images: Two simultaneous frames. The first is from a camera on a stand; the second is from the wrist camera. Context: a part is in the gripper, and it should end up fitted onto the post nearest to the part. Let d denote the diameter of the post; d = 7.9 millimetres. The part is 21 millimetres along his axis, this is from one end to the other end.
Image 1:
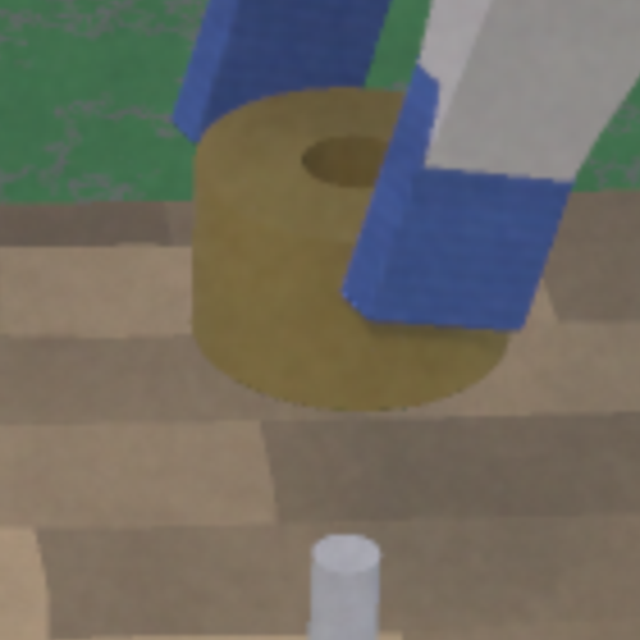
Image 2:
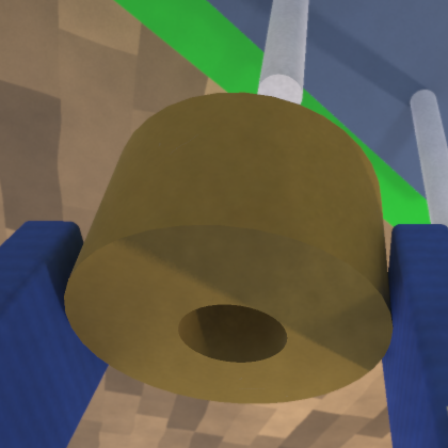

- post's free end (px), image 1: (346, 553)
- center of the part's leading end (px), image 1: (349, 327)
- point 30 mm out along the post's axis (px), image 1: (356, 327)
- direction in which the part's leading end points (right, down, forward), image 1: [-0.03, 0.93, 0.35]
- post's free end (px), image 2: (280, 95)
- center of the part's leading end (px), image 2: (251, 206)
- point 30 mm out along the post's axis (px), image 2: (266, 214)
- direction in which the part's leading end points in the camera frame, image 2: [0.02, -0.77, 0.64]
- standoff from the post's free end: 28.8 mm
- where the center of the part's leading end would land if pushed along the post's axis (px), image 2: (268, 93)
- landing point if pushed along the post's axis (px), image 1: (340, 543)
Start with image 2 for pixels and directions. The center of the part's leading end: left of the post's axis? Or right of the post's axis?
left
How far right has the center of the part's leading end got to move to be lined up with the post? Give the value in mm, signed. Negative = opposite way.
2.1
